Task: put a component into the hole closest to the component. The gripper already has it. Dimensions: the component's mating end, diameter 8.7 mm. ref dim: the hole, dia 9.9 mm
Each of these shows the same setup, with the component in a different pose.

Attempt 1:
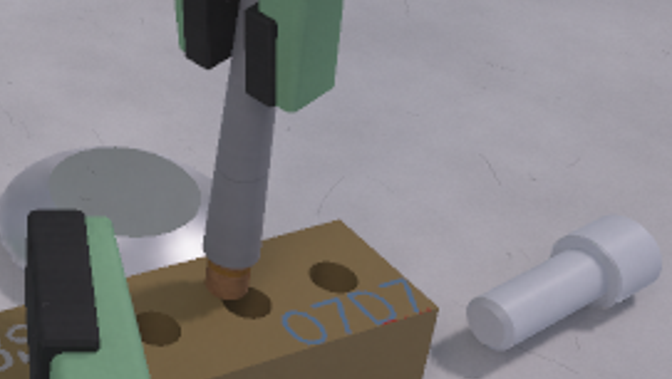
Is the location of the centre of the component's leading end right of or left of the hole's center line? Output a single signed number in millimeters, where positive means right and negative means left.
-4.4
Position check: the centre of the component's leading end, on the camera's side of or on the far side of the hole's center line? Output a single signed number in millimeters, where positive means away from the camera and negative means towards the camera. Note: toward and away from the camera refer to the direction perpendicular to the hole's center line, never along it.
2.1
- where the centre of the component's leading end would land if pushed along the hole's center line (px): (225, 290)

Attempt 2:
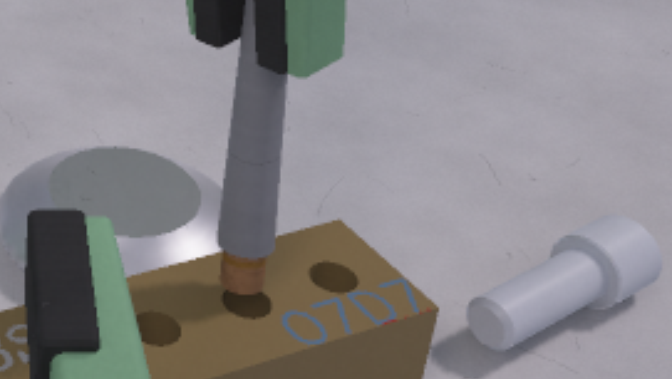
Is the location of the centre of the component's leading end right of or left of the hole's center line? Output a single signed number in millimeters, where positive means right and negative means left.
-1.6
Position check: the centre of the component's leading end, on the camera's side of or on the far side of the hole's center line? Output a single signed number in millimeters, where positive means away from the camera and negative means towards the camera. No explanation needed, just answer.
1.5
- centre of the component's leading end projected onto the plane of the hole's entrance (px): (239, 295)

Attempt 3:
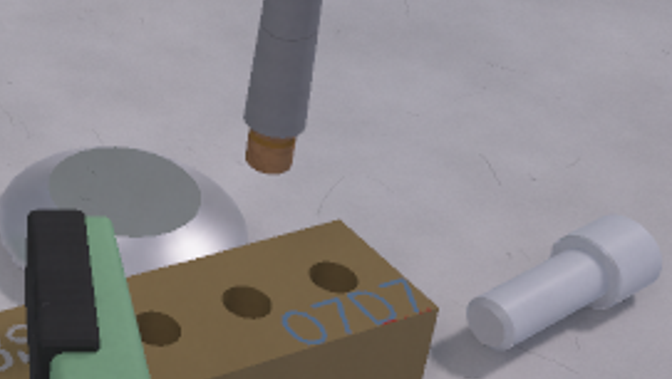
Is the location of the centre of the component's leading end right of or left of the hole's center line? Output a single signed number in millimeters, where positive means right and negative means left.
0.0
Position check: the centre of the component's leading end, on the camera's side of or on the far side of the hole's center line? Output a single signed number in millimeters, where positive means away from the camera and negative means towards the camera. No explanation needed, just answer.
0.0
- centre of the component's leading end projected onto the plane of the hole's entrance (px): (246, 302)

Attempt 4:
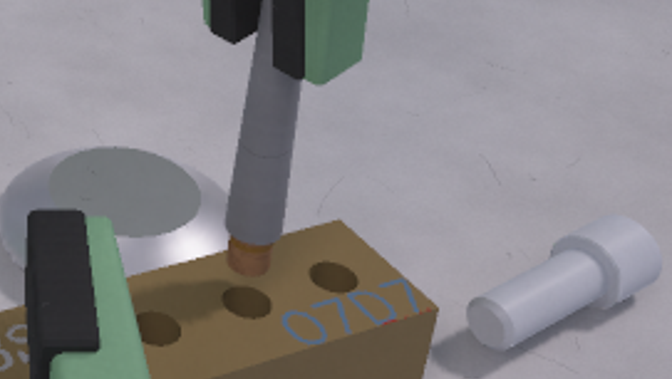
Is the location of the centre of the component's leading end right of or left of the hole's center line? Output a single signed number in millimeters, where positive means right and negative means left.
-0.9
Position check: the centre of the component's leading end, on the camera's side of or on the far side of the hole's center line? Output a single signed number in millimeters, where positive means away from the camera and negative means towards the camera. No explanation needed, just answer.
4.3
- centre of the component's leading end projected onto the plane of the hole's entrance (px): (244, 287)

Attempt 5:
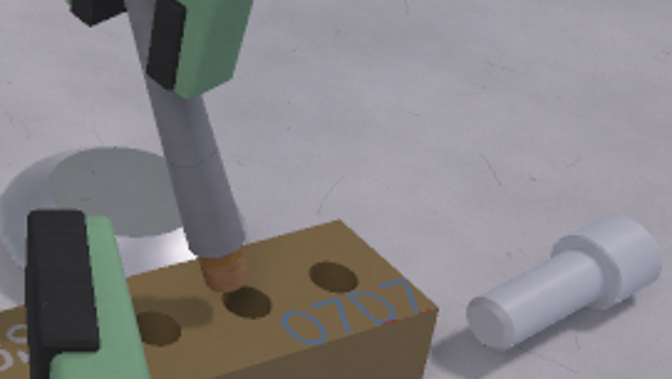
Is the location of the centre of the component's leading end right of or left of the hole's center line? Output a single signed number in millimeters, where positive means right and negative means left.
-4.3
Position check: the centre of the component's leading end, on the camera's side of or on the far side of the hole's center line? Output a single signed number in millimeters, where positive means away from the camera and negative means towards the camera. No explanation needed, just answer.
-2.6
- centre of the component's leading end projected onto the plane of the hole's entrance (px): (223, 305)

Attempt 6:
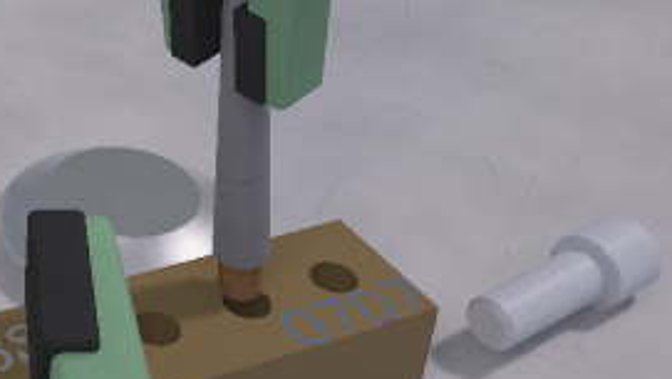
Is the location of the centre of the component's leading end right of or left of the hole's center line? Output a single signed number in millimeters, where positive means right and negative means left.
-1.7
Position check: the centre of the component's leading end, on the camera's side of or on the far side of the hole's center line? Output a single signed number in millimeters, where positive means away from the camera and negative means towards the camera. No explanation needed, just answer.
3.2
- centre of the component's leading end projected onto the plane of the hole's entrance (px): (239, 290)

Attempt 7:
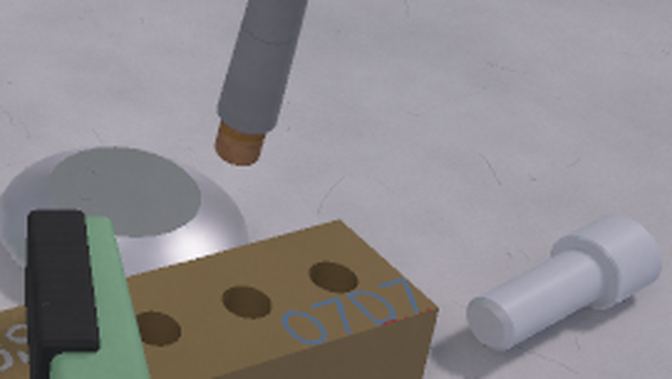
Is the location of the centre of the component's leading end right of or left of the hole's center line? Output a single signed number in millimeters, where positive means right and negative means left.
-6.0
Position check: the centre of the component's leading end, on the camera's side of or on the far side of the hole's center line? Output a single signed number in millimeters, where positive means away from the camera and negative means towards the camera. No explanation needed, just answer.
1.3
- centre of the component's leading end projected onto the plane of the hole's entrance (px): (217, 291)
